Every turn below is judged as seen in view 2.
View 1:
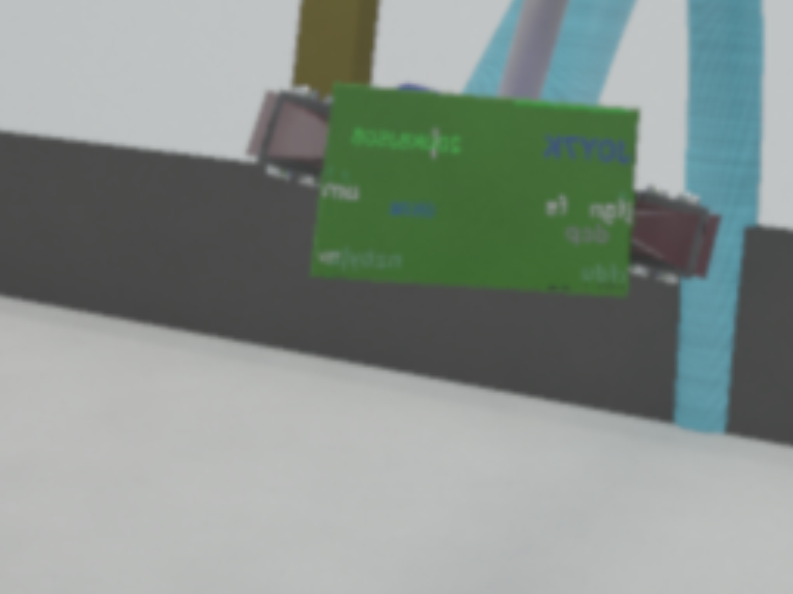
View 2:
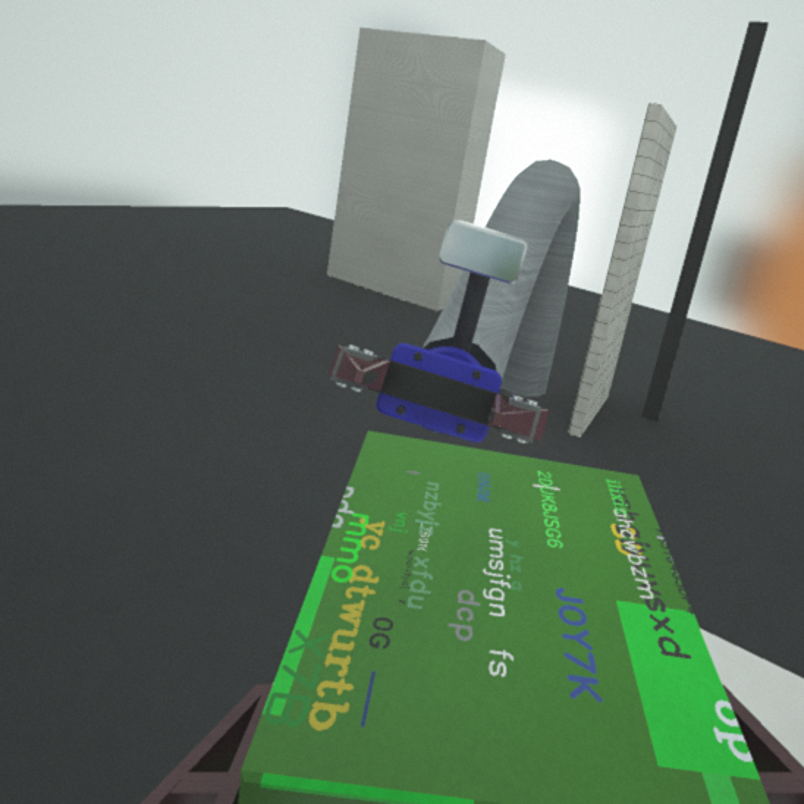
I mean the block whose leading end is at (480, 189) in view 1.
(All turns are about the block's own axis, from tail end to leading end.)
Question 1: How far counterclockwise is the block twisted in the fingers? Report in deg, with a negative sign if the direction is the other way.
-11
